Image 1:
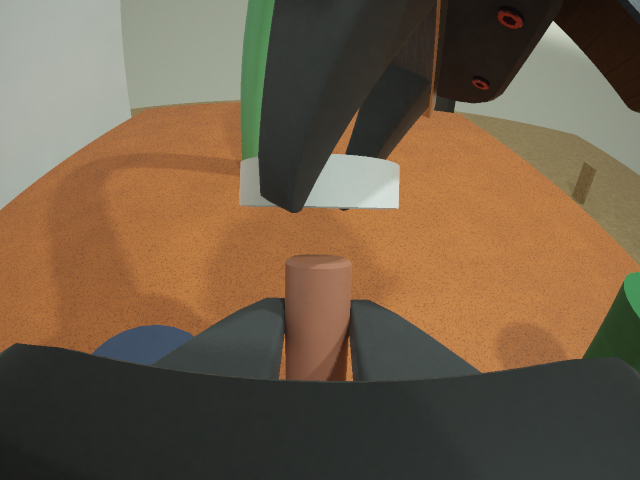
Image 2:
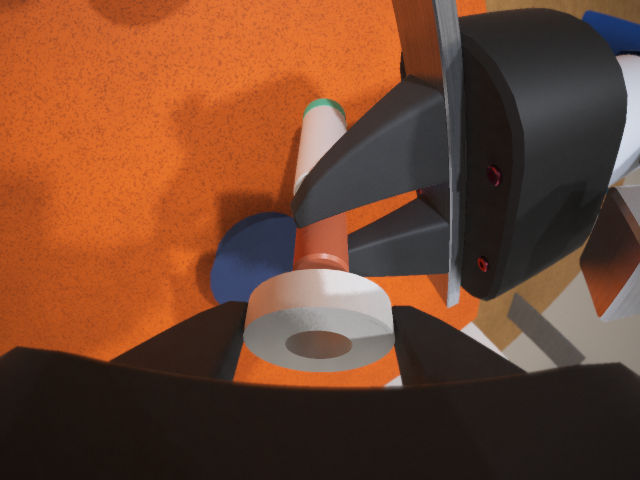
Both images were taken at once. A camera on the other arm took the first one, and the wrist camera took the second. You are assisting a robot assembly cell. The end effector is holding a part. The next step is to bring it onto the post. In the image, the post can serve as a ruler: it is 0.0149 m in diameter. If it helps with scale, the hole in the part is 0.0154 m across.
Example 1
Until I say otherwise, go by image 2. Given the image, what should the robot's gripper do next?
It's lined up and straight, so slide it straight on.
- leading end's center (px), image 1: (319, 207)
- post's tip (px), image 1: (318, 258)
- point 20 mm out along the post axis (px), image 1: (320, 167)
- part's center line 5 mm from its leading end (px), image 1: (319, 184)
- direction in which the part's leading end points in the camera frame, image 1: [-0.02, 0.99, 0.10]
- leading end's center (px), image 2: (319, 311)
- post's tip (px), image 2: (320, 274)
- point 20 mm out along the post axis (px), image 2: (318, 343)
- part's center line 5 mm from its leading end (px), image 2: (319, 329)
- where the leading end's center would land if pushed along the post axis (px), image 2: (320, 274)
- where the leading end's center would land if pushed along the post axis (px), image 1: (317, 258)
